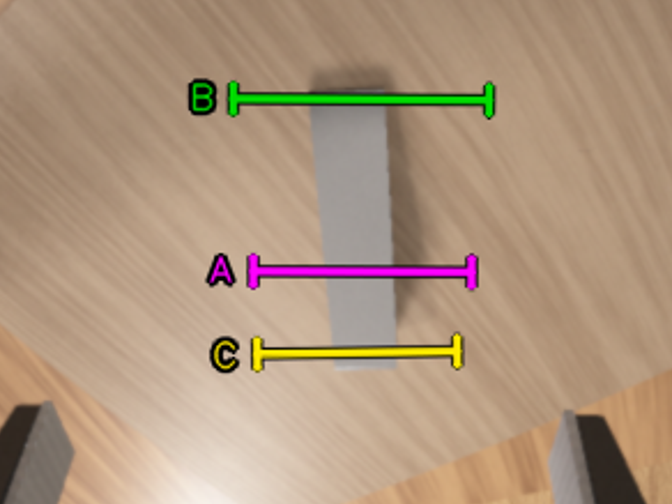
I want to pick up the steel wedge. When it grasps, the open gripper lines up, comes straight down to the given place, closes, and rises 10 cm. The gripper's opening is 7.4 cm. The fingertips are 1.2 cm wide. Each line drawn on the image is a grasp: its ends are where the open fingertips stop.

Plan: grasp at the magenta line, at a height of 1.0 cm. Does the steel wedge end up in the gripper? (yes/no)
yes
